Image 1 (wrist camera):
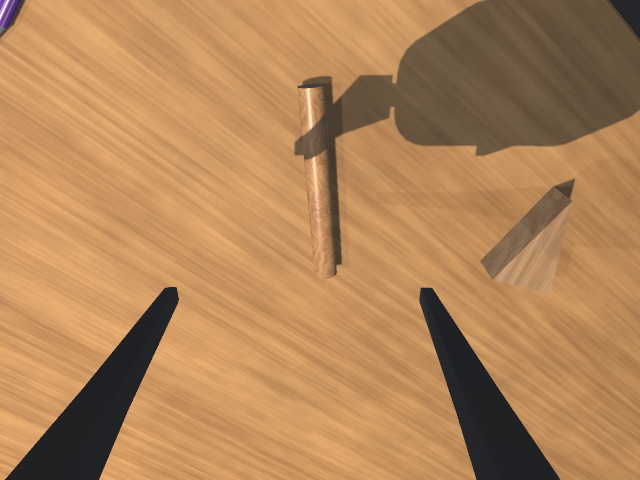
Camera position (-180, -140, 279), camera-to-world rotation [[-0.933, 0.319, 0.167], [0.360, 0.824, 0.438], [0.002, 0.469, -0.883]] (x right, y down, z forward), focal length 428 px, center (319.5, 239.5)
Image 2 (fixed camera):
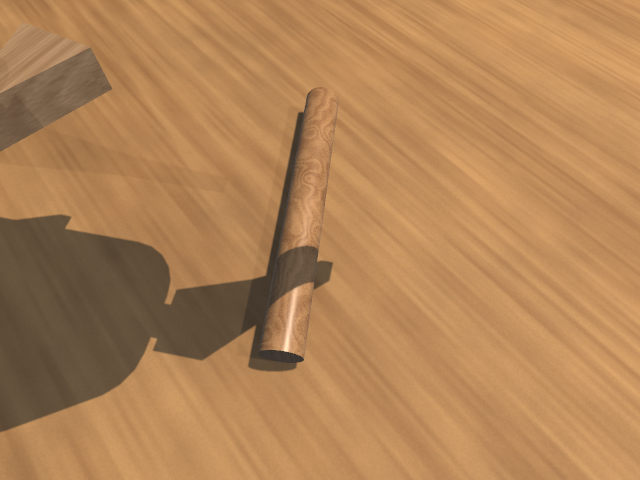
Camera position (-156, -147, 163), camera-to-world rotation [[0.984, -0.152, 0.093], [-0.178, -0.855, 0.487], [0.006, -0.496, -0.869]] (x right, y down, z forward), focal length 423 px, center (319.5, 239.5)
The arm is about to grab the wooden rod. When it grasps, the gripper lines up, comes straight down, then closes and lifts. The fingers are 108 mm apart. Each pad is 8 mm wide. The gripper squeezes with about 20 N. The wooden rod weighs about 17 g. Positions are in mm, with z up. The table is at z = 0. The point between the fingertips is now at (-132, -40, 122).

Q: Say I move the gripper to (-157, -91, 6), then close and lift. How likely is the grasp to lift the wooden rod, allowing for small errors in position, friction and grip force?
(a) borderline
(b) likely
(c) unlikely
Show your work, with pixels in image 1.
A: Open fingertips: (226, 111) and (399, 111)
Their height above the table: 6 mm
Way in: clear.
The fingers overlap it by 11 mm from their tips.
Width at the pads: 16 mm
Once gripped, the pads press on it head-on.
Weight: about 17 g
Center of mass: (319, 189), 51 mm horizontally from the middle of where it's gripped
The pads can hold that.
Answer: b

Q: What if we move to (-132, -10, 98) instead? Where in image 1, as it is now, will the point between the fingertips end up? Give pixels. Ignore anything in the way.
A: (322, 311)

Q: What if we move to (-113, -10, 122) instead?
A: (286, 353)

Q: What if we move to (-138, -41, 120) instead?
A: (311, 286)

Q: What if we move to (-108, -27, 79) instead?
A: (270, 280)
